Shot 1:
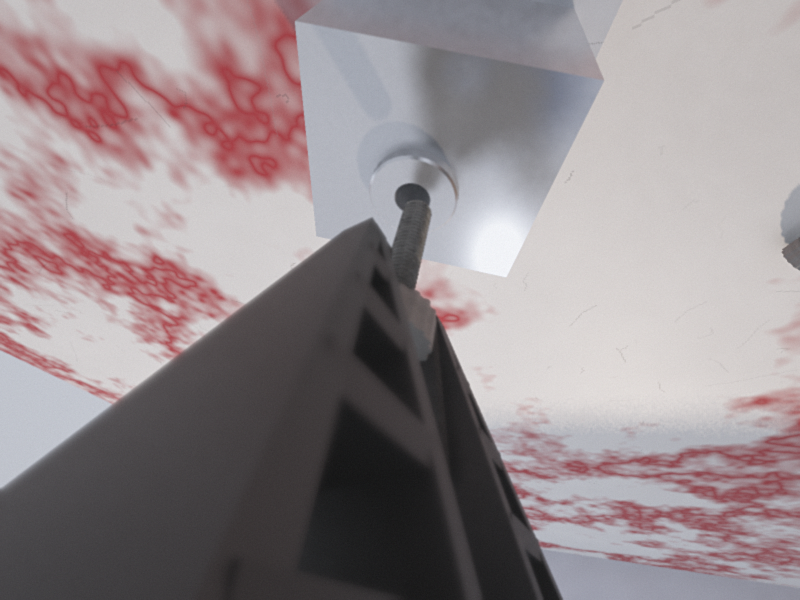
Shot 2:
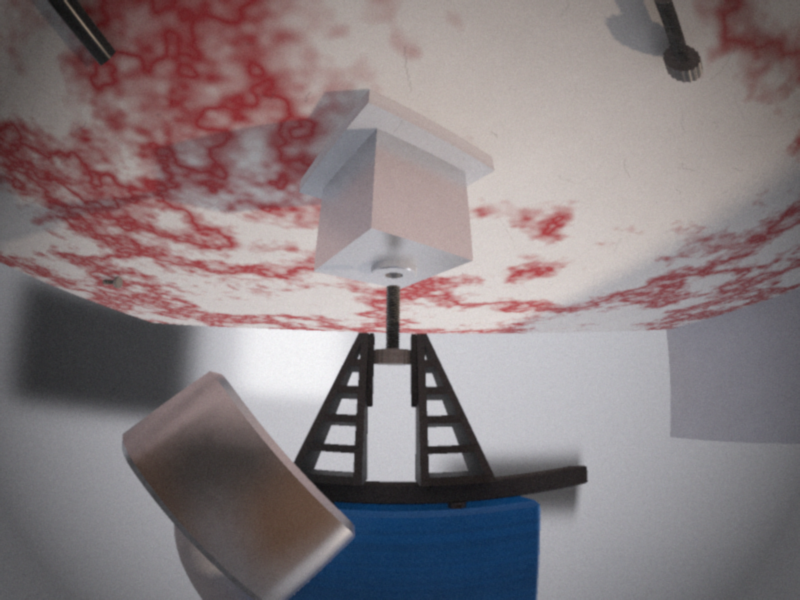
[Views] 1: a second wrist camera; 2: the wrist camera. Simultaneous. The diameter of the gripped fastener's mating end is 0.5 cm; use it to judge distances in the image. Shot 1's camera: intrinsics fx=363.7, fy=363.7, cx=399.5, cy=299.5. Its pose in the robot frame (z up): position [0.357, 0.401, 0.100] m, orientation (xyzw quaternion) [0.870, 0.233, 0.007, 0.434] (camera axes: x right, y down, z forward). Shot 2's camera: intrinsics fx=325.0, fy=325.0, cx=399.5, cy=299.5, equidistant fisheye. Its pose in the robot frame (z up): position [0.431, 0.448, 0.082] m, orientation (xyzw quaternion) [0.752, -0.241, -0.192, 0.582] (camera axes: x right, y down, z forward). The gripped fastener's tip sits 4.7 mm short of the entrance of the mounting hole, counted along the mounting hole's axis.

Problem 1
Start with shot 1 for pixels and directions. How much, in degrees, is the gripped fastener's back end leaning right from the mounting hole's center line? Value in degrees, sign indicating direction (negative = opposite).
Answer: 0
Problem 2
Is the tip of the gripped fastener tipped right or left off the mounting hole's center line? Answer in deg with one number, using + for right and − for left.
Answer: 0
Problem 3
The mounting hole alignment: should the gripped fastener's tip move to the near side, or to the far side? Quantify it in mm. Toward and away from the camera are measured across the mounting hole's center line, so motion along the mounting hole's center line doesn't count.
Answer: Far side, 1.3 mm
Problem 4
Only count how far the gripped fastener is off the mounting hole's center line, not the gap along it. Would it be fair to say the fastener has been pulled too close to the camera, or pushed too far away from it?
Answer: pulled
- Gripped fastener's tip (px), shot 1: (417, 211)
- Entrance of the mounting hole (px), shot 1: (412, 199)
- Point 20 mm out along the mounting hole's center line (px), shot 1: (388, 280)
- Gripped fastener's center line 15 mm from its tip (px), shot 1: (400, 276)
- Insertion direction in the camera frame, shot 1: [0.19, -0.76, 0.62]
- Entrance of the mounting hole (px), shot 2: (393, 275)
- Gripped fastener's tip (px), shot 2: (393, 286)
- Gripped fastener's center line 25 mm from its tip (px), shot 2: (392, 360)
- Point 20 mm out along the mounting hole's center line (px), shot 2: (393, 332)
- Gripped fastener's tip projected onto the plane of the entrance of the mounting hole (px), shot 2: (393, 273)
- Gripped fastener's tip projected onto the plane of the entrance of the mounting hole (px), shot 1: (421, 195)
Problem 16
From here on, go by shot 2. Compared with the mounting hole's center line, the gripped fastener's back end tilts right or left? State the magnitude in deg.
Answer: 0 degrees
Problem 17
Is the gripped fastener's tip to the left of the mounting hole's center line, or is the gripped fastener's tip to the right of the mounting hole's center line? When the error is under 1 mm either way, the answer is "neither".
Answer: neither
